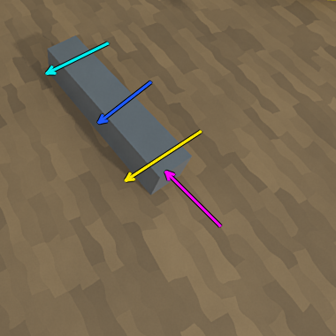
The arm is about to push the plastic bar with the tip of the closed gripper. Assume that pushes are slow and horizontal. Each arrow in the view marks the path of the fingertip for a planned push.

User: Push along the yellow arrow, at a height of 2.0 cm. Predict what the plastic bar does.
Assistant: It slides, and turns clockwise by about 30° (seen from above).
